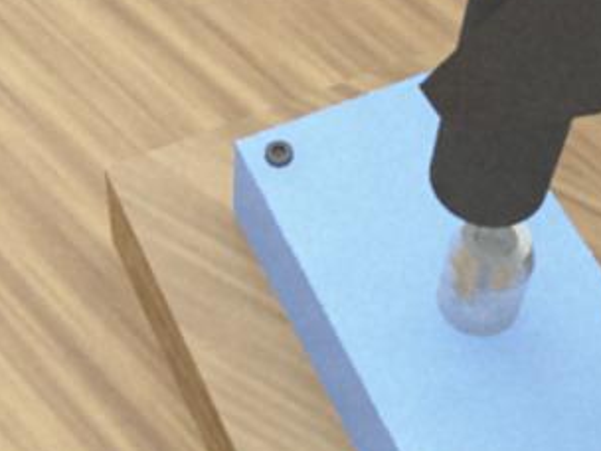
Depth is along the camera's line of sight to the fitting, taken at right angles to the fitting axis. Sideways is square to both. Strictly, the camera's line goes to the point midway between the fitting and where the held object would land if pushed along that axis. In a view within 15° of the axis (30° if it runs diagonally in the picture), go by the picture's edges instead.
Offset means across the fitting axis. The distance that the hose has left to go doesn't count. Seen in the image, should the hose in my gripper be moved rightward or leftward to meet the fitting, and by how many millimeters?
Rightward, 3 mm
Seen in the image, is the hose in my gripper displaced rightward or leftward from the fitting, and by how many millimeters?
Leftward, 3 mm
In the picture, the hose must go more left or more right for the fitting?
More right
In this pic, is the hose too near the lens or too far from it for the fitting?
Too far
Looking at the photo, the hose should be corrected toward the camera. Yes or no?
Yes
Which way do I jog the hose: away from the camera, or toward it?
toward
